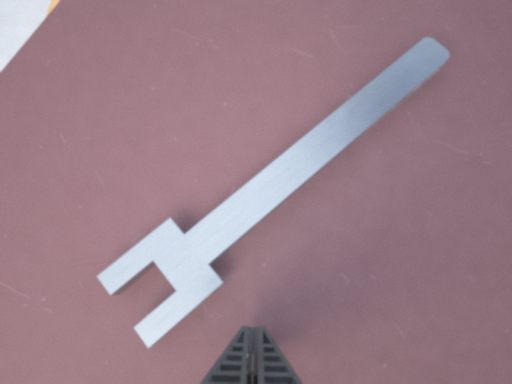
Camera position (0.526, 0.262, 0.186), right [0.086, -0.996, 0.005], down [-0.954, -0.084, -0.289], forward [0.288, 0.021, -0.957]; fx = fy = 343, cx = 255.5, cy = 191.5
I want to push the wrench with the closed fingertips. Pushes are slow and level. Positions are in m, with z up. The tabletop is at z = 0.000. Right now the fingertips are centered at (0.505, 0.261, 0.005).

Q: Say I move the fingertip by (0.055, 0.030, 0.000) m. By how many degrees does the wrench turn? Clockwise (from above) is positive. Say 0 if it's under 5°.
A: 12

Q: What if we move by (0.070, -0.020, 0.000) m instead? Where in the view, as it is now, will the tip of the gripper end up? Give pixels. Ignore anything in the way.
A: (300, 205)

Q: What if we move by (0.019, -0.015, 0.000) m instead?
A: (285, 303)
